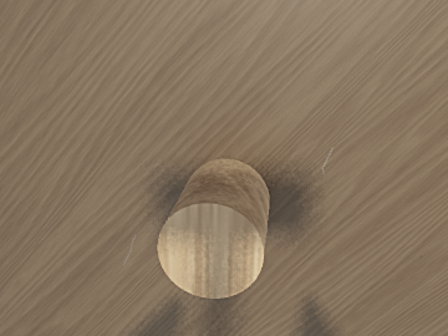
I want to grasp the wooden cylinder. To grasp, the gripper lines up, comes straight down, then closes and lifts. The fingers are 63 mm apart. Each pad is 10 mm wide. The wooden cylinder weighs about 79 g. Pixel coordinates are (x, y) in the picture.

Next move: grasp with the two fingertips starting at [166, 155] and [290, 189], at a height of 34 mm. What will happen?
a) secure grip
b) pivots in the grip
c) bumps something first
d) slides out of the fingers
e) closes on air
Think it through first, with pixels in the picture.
Way in: clear.
The fingers overlap it by 36 mm from their tips.
They meet a corner or a slope.
That's too steep for friction to hold.
Answer: d
